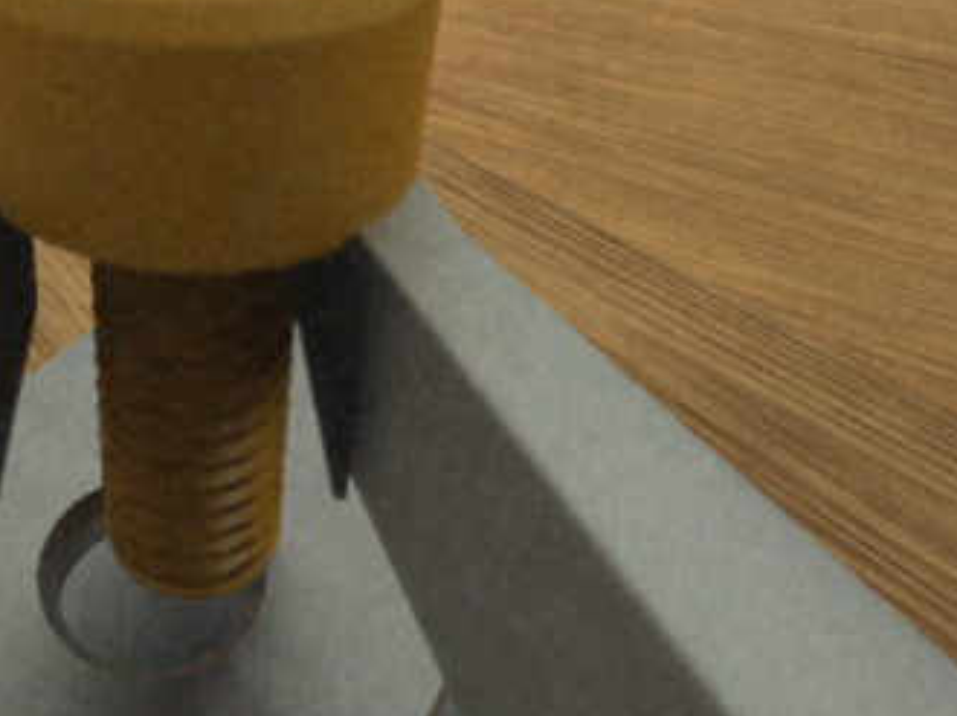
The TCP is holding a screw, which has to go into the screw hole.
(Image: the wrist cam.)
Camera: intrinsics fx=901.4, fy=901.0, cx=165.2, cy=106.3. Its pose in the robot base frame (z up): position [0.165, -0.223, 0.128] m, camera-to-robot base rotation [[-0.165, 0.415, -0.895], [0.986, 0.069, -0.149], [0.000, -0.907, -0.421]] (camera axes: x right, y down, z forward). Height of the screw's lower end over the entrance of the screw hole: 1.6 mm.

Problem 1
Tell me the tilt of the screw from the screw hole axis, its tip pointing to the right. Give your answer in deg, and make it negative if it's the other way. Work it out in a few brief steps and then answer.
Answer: Tip at x=192, y=522
50 mm back along its center line: x=194, y=136
If it were straight, that would be at x=199, y=124
The difference has a component of 5.3 px to the left
At about 11.34 px/mm, that's 5.3 / 11.34 = 0.5 mm
Its back end leans asin(0.5 / 50) = 1° that way, so its tip points to the right
Final answer: 1
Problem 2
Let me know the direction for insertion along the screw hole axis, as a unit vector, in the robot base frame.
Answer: [0.00, 0.00, -1.00]
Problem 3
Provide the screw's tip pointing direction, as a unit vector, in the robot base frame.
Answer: [-0.05, 0.00, -1.00]
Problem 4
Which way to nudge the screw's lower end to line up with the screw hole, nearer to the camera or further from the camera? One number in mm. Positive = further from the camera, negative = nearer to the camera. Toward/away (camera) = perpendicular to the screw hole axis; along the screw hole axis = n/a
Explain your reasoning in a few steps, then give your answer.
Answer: Tip at x=192, y=522, screw hole at x=151, y=565
Gap along the axis ≈ 1.6 mm
Pushed straight in, it lands at x=191, y=533
Its miss has a component of 33.2 px further from the camera
Scale that way ≈ 7.78 px/mm
Offset = 33.2 / 7.78 = 4.3 mm
Final answer: -4.3
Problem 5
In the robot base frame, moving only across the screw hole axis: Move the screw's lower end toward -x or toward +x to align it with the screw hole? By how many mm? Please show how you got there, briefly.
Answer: Move to the right ≈ -4.5 mm, along [-0.15, 0.99, 0.00]
Move further from the camera ≈ -4.3 mm, along [-0.99, -0.15, 0.00]
x: -4.5 × -0.15 + -4.3 × -0.99 = 4.9 mm
Final answer: 4.9 mm +x
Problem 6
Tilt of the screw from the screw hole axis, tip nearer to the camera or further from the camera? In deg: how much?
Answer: 3° further
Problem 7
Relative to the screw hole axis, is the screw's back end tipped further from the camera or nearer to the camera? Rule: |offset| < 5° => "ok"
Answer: ok
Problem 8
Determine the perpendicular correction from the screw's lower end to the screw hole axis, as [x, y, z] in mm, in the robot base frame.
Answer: [4.9, -3.8, 0.0]
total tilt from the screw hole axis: 3°
